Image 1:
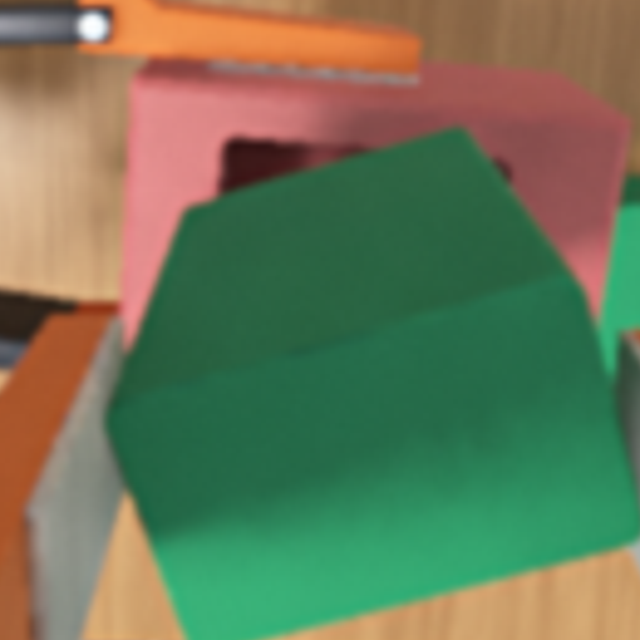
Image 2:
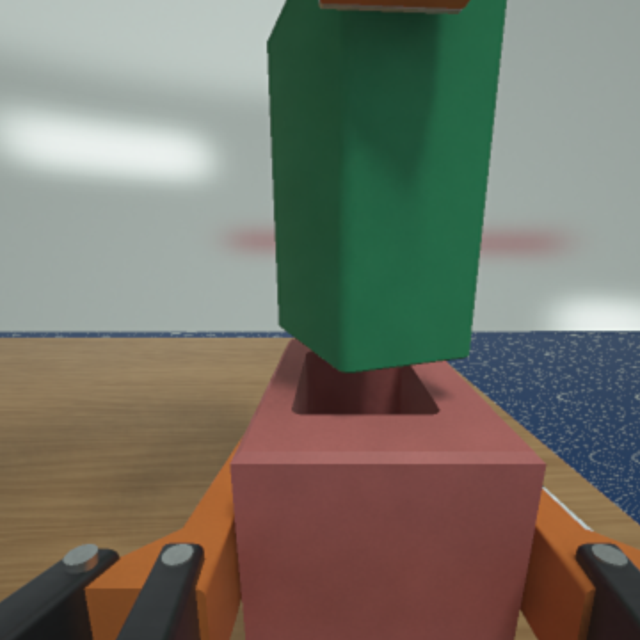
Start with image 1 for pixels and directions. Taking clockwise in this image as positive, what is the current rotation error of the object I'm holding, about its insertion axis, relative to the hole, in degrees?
-22°
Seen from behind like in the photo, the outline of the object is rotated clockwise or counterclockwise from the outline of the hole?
counterclockwise
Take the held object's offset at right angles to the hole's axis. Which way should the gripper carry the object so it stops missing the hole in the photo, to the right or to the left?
It should carry it to the right.
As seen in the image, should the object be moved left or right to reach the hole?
Right
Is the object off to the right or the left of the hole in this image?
The left
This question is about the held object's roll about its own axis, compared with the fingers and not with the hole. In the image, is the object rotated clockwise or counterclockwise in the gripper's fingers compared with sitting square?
counterclockwise
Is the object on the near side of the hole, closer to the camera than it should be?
Yes
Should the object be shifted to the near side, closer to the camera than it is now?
No
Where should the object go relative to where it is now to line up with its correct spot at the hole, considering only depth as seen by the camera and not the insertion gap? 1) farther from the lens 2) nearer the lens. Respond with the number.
1
